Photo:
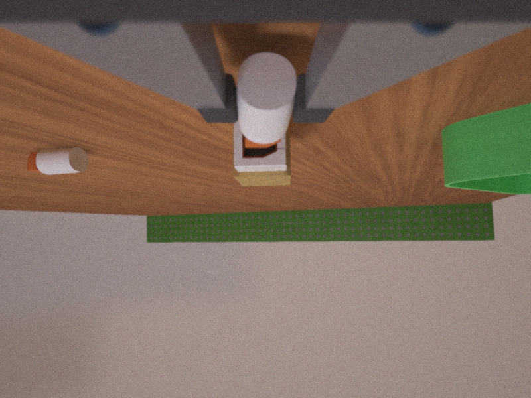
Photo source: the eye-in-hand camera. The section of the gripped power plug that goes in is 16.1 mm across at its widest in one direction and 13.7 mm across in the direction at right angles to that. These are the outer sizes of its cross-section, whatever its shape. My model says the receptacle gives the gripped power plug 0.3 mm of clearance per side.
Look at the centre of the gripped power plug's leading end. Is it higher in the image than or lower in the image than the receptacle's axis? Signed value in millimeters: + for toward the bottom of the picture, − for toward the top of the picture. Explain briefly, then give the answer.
Tip at [262, 128], receptacle at [259, 137]
Gap along the axis ≈ 22.8 mm
Pushed straight in, it lands at [265, 142]
Its miss has a component of 4.4 px toward the bottom of the picture
Scale that way ≈ 2.17 px/mm
Offset = 4.4 / 2.17 = 2.0 mm
=> 2.0

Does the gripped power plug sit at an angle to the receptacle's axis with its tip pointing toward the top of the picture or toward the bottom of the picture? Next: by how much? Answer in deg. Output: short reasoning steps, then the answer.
Tip at [262, 128]
30 mm back along its center line: [266, 91]
If it were straight, that would be at [257, 100]
The difference has a component of 9.2 px toward the top of the picture
At about 3.18 px/mm, that's 9.2 / 3.18 = 2.9 mm
Its tail end leans asin(2.9 / 30) = 6° that way, so its tip points toward the bottom of the picture
=> down, 6 degrees

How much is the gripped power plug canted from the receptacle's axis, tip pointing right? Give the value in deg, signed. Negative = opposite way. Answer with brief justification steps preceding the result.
Tip at [262, 128]
30 mm back along its center line: [266, 91]
If it were straight, that would be at [257, 100]
The difference has a component of 8.7 px right
At about 3.26 px/mm, that's 8.7 / 3.26 = 2.7 mm
Its tail end leans asin(2.7 / 30) = 5° that way, so its tip points left
=> -5

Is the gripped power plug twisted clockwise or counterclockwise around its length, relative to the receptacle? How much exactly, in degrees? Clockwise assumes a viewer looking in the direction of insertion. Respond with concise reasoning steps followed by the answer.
Across its tip, its midline runs from [245, 127] to [280, 128]
Matched to the receptacle, that would run from [245, 128] to [280, 128]
So it's rolled about 1° clockwise
=> clockwise, 1 degree

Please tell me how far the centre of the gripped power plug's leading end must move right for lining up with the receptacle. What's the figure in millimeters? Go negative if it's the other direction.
-2.9

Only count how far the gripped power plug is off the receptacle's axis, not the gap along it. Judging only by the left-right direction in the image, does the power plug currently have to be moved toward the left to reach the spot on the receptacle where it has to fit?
Yes

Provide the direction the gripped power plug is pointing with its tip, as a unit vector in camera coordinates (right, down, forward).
[-0.04, 0.18, 0.98]
